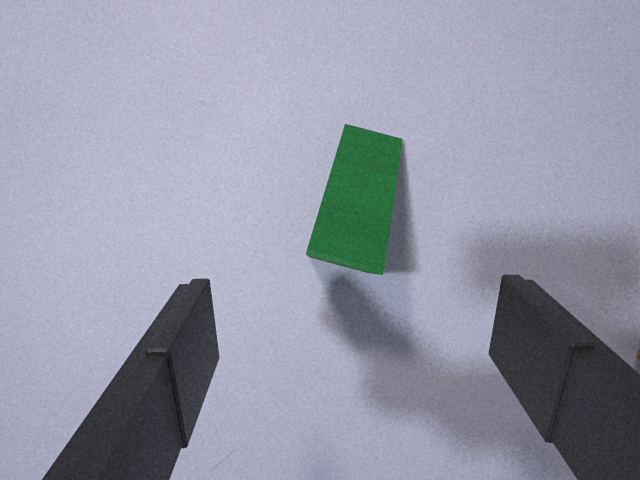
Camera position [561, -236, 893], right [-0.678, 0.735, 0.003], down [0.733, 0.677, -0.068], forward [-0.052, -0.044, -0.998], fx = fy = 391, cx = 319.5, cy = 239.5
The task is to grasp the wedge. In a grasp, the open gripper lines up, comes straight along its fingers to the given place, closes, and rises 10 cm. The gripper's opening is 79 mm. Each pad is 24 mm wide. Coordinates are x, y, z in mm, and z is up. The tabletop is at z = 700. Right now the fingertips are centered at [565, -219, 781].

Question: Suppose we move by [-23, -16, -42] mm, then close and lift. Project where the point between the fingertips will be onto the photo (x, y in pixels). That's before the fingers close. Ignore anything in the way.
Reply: [354, 232]

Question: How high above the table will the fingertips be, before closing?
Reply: 40 mm

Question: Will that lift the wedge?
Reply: Yes

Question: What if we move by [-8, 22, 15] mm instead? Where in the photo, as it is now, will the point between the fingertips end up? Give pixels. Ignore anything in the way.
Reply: [448, 361]

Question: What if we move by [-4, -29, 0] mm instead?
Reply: [290, 237]
